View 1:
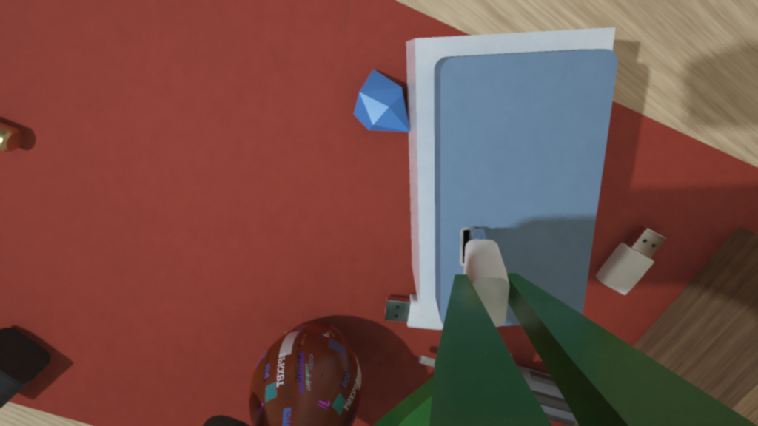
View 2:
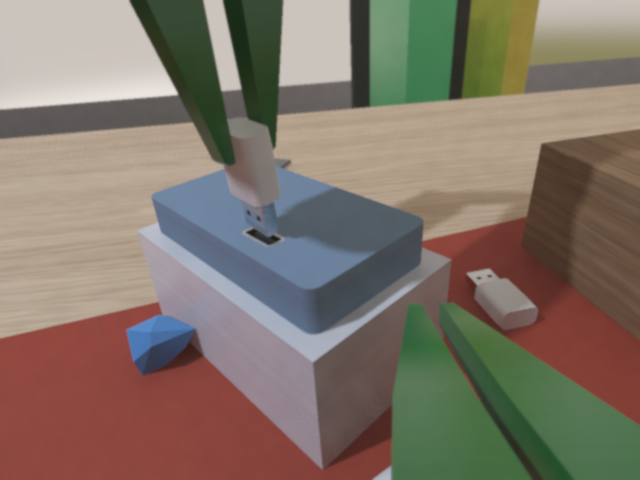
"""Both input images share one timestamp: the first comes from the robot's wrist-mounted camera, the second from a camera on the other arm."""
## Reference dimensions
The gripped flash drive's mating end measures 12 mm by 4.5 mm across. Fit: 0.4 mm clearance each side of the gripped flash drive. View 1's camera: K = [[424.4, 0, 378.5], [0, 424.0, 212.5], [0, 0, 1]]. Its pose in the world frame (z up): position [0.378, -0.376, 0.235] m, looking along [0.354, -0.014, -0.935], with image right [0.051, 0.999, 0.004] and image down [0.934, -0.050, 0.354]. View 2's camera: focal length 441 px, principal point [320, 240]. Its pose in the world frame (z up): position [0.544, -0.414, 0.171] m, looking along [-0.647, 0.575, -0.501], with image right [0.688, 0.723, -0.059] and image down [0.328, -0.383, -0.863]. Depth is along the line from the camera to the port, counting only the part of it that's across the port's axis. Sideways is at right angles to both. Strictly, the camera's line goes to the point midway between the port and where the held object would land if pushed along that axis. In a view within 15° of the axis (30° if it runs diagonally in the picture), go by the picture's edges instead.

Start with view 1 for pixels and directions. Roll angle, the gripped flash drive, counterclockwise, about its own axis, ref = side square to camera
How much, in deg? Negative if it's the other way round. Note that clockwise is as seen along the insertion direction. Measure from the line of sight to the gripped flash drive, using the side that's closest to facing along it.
-15
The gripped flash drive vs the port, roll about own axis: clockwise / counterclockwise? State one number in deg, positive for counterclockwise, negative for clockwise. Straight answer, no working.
-2
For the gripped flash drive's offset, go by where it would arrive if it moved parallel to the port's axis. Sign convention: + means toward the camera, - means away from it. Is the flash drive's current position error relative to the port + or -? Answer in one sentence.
The error is +.
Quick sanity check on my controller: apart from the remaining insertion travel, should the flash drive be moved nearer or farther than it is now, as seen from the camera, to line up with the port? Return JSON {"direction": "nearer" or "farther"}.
{"direction": "farther"}
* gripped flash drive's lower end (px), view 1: [475, 244]
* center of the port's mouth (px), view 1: [470, 246]
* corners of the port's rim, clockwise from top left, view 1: [463, 229], [478, 229], [477, 262], [462, 263]
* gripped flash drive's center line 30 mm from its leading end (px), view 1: [487, 295]
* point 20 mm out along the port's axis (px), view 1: [484, 275]
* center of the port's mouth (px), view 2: [263, 235]
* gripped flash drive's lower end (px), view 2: [262, 227]
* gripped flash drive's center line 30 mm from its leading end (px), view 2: [243, 138]
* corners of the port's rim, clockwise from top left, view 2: [244, 232], [257, 226], [282, 239], [268, 245]
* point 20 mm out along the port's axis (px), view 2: [254, 176]
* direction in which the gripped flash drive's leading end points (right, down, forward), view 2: [0.10, 0.80, 0.59]
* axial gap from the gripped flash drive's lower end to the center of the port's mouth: 1.7 mm
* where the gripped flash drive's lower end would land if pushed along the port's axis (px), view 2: [263, 232]
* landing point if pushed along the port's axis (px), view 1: [474, 241]
